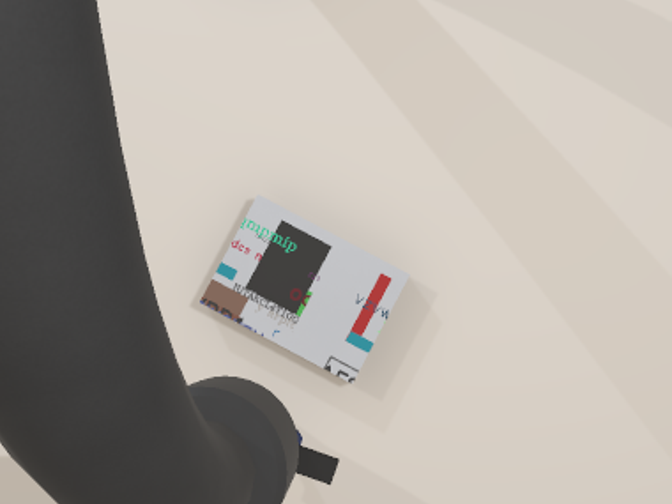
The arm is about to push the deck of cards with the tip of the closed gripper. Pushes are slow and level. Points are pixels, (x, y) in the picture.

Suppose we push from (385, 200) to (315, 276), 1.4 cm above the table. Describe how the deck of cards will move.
It slides along with almost no turn.
